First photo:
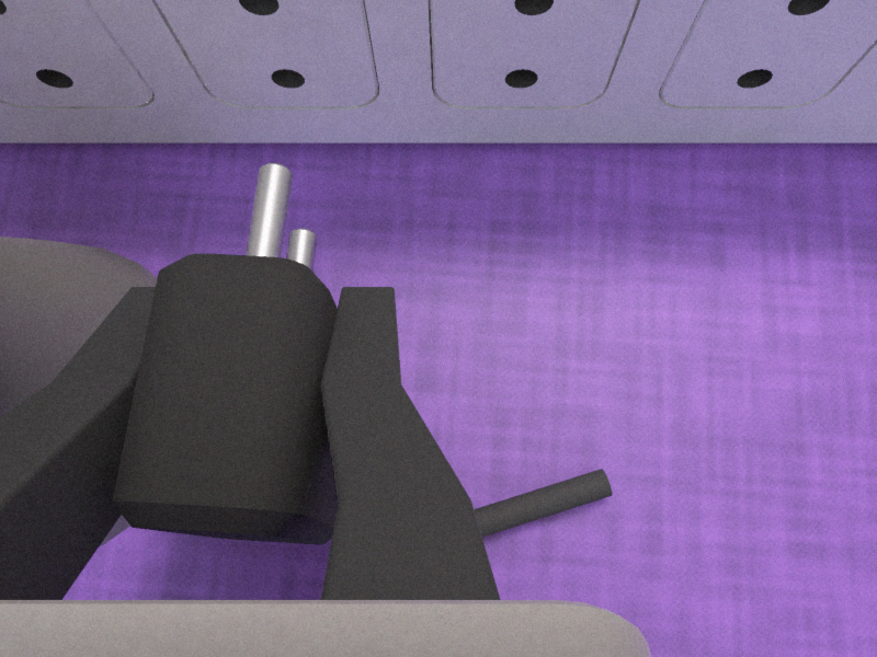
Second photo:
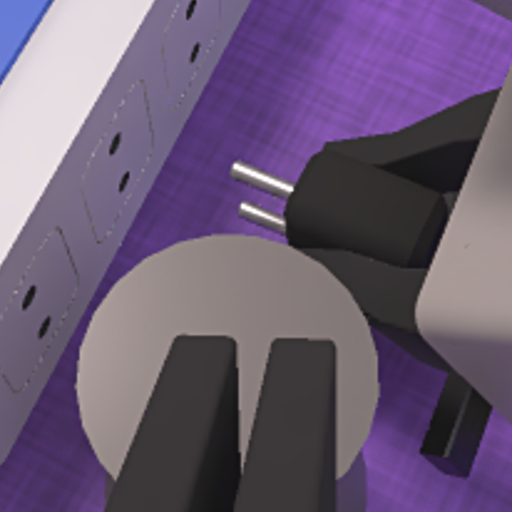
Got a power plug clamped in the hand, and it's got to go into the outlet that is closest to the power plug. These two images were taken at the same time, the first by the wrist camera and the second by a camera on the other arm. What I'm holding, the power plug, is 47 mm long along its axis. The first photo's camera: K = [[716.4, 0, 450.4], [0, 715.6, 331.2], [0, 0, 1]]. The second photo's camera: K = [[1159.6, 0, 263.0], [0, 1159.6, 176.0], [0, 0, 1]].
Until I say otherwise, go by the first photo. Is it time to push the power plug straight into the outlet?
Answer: Not yet. Swing the power plug's back end 4 deg to the right and 4 deg away from the viewer, pivoting on its tip. Shift the power plug 3.9 mm to the left and 2.3 mm away from the viewer. Then guide it straight in.

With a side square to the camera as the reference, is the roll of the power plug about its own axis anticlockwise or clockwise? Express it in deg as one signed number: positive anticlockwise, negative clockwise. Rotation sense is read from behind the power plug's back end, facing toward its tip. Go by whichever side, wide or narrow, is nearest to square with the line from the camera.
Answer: 16
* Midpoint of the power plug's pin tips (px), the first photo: (291, 204)
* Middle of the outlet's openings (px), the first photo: (274, 43)
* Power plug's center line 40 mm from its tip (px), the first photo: (251, 481)
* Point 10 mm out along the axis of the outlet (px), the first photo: (270, 101)
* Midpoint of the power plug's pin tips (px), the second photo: (237, 188)
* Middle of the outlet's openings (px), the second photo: (119, 163)
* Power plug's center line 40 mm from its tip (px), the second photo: (400, 257)
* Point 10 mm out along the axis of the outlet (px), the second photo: (159, 179)
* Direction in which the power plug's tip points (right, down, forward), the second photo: [-0.89, -0.37, 0.27]
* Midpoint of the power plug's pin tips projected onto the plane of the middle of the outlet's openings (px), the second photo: (127, 145)
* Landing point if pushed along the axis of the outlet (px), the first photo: (300, 38)

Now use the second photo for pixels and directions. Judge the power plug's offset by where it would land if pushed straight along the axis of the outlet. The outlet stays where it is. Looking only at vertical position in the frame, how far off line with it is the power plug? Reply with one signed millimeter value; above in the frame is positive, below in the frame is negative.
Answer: +4.5 mm
